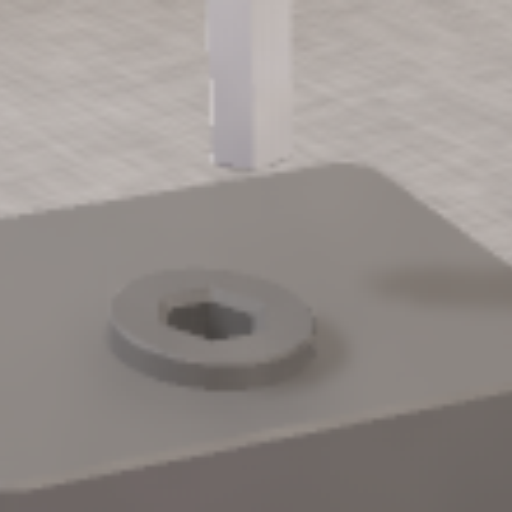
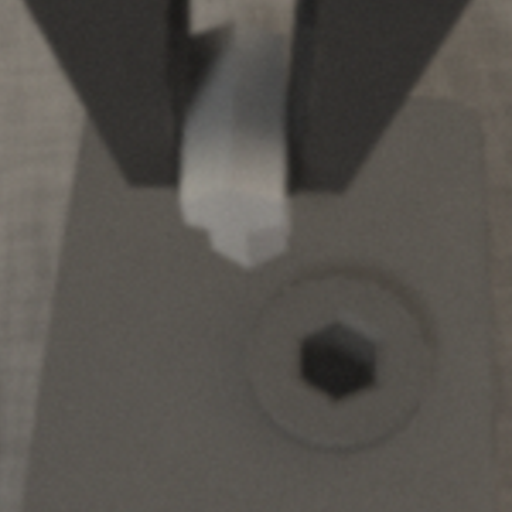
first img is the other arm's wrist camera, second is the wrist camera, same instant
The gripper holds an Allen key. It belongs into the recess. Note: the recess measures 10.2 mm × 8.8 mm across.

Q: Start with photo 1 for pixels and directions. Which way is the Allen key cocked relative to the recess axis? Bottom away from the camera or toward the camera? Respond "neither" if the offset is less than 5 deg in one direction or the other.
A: neither
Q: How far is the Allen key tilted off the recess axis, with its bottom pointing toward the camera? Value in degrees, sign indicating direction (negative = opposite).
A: -2
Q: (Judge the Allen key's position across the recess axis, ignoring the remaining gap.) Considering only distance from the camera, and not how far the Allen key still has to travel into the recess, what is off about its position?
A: It is too far from the camera
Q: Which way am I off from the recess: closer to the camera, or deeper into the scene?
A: Deeper into the scene.
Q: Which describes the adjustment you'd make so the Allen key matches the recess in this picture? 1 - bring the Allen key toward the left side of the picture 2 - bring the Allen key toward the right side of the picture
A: 1
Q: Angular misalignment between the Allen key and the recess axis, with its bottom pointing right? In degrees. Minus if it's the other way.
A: 9
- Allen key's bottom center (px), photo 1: (251, 155)
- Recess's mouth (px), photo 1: (212, 313)
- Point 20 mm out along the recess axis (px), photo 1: (238, 119)
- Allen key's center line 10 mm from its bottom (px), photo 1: (249, 59)
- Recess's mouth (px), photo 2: (339, 356)
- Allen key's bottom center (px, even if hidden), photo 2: (250, 231)
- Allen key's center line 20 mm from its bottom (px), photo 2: (242, 151)
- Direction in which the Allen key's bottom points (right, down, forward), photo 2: [0.07, 0.35, 0.93]
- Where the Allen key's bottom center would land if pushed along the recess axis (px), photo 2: (248, 275)
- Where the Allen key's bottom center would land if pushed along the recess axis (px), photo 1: (238, 254)
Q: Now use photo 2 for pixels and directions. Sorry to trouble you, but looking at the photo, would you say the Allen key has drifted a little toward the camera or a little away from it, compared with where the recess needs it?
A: away
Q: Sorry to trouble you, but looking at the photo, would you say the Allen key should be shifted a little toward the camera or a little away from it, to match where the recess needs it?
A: toward
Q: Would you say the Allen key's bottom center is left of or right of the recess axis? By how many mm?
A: 12.0 mm left
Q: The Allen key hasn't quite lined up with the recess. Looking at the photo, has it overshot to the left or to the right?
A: It has overshot to the left.
